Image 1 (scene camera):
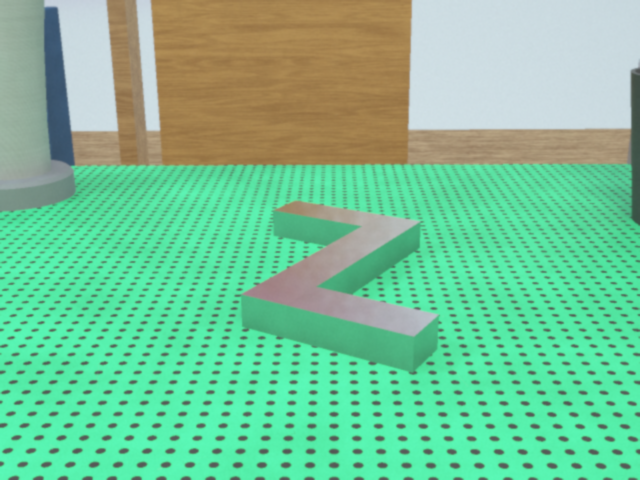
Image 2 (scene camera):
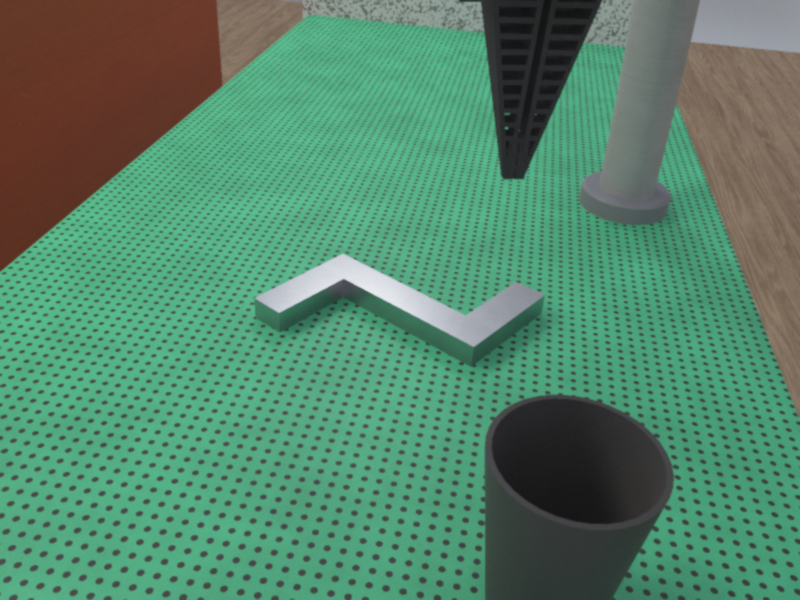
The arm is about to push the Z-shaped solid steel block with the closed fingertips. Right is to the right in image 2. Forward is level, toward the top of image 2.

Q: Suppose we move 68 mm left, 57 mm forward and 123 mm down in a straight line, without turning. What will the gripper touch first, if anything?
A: Nothing
